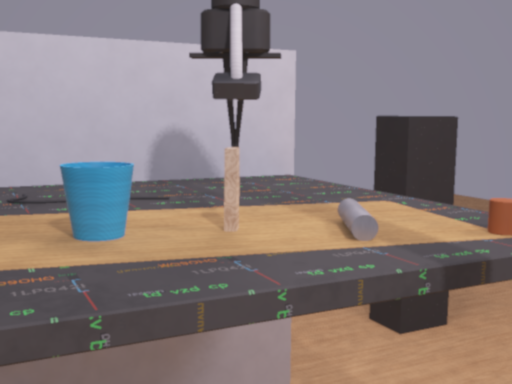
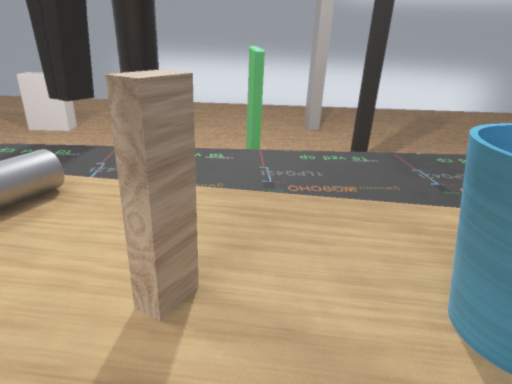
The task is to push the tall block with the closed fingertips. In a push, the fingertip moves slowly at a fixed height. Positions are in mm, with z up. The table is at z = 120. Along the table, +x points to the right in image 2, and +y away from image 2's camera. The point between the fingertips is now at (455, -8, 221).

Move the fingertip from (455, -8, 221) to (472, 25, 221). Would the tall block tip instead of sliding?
Yes
